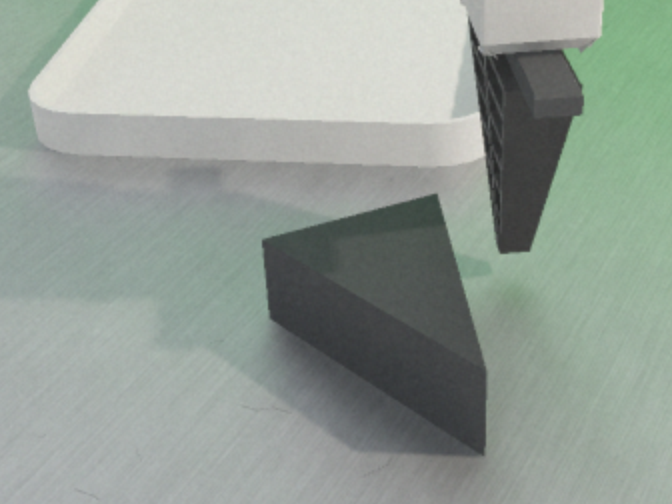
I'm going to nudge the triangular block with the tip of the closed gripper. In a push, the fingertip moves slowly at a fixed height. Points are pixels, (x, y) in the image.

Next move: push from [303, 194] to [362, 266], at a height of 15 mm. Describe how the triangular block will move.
It slides along with almost no turn.
